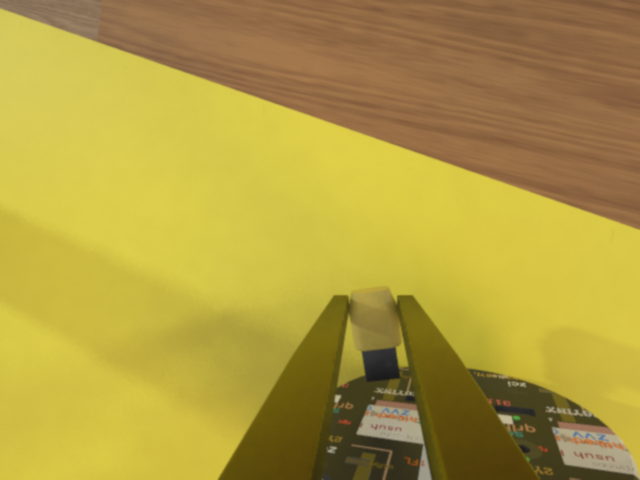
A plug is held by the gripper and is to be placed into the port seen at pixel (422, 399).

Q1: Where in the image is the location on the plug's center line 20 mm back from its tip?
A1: [374, 323]
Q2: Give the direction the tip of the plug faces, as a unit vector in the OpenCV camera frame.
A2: [0.16, 0.98, 0.08]
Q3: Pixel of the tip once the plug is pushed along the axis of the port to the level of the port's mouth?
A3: [383, 400]
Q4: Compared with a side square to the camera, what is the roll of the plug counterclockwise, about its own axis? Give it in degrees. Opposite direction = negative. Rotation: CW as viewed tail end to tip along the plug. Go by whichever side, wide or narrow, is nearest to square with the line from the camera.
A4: -2
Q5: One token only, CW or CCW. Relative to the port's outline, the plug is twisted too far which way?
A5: CCW
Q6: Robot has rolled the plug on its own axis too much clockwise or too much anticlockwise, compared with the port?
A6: anticlockwise
